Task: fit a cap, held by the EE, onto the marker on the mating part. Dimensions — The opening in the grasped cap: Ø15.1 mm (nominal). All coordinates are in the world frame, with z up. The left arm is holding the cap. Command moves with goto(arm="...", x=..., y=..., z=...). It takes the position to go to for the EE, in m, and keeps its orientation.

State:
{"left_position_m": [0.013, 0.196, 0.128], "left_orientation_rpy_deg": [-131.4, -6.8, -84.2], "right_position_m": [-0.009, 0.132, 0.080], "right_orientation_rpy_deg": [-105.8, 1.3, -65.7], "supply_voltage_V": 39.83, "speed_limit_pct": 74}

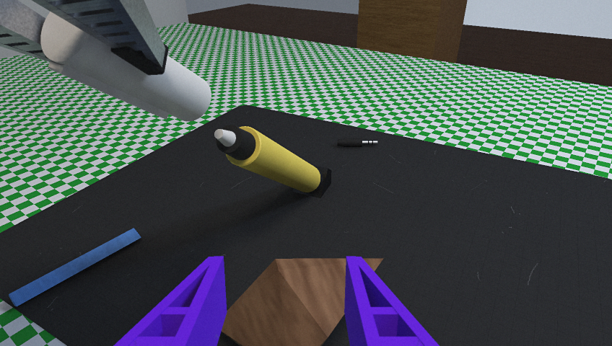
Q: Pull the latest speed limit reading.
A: 74%
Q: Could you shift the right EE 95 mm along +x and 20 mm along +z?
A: goto(arm="right", x=0.086, y=0.132, z=0.100)
